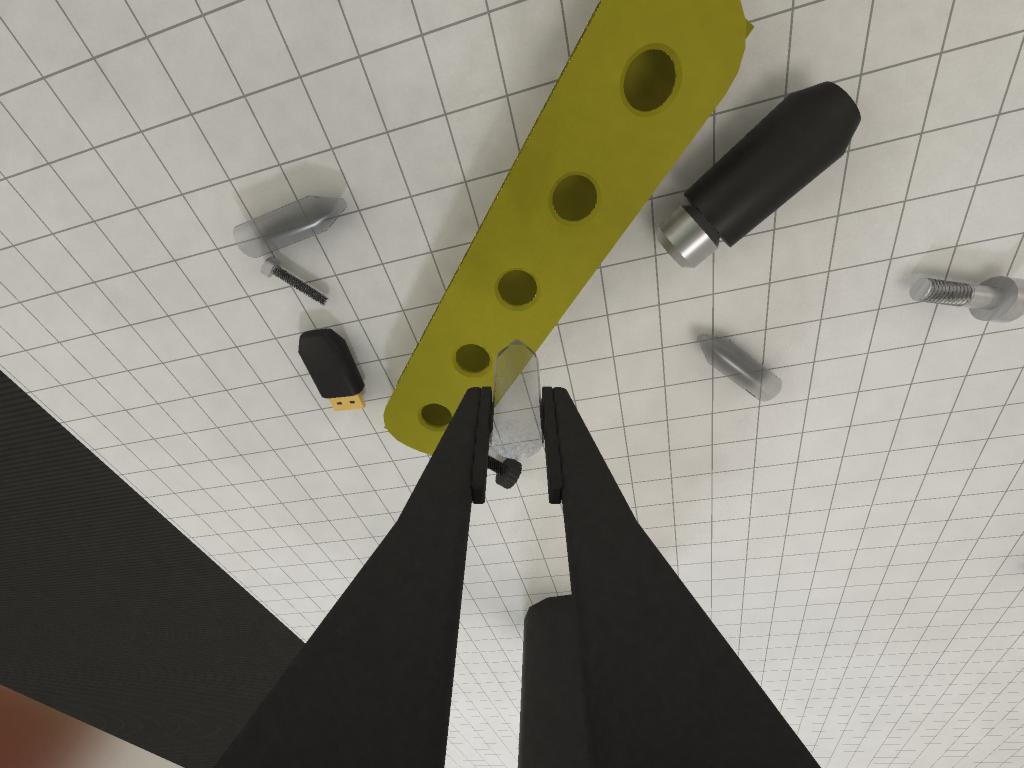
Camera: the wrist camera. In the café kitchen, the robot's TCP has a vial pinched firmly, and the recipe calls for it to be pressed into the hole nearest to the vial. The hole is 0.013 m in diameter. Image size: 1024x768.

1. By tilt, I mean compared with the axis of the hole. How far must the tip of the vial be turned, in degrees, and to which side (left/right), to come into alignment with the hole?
3 degrees, right
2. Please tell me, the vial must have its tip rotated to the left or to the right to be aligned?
To the right.
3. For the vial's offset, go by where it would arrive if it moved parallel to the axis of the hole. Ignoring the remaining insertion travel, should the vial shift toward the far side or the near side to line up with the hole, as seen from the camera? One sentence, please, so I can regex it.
It should shift toward the near side.
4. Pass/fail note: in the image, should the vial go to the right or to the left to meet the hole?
To the left
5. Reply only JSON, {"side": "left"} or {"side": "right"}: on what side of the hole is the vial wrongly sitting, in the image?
{"side": "right"}
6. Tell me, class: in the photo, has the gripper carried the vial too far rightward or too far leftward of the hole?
It has carried it too far rightward.
